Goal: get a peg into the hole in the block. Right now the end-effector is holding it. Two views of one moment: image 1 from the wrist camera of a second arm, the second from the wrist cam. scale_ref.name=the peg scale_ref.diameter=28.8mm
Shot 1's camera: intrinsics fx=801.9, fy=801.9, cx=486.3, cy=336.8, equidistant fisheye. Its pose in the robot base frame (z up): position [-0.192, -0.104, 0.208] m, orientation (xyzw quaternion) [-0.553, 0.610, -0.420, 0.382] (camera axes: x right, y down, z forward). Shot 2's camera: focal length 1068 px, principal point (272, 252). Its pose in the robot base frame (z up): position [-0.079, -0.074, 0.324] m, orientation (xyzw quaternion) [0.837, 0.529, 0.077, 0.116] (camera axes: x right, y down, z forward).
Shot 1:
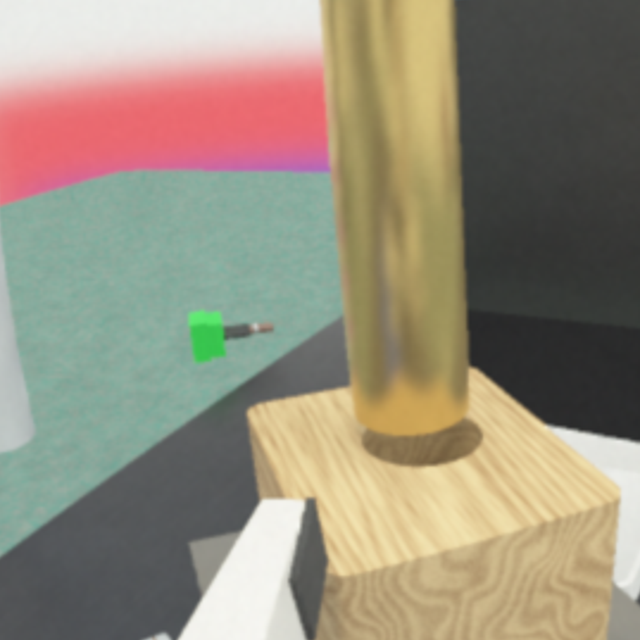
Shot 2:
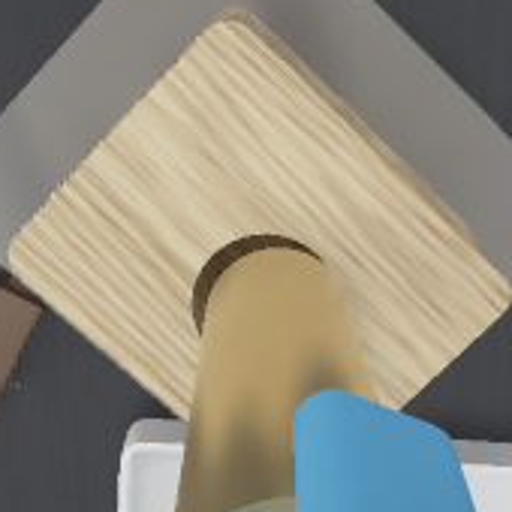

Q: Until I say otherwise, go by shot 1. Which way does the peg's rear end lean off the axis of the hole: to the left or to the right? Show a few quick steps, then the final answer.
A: Tip at (411, 406)
50 mm back along its center line: (397, 207)
If it were straight, that would be at (404, 205)
The difference has a component of 6.6 px to the left
At about 4.45 px/mm, that's 6.6 / 4.45 = 1.5 mm
Its rear end leans asin(1.5 / 50) = 2° that way, so its tip points to the right
Answer: Left

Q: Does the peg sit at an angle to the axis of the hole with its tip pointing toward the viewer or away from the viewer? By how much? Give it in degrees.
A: Away, 2°

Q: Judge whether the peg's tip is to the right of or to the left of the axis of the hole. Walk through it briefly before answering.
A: Tip at (411, 406), hole at (422, 436)
Gap along the axis ≈ 8.0 mm
Pushed straight in, it lands at (413, 434)
Its miss has a component of 9.0 px to the left
Scale that way ≈ 4.0 px/mm
Offset = 9.0 / 4.0 = 2.2 mm
Answer: Left

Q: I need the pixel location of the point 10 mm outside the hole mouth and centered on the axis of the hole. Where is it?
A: (420, 400)

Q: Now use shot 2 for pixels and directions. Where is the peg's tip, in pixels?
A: (277, 318)

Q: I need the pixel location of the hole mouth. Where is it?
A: (265, 304)

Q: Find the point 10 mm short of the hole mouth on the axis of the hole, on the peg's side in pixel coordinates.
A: (265, 321)

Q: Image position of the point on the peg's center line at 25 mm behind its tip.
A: (280, 359)

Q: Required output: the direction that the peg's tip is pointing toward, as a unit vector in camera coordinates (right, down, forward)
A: [-0.02, -0.23, 0.97]

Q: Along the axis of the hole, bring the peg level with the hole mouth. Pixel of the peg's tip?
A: (277, 305)

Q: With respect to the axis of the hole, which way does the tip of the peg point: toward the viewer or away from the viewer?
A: Away

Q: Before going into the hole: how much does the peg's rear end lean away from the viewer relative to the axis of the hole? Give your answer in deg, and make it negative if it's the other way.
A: -3
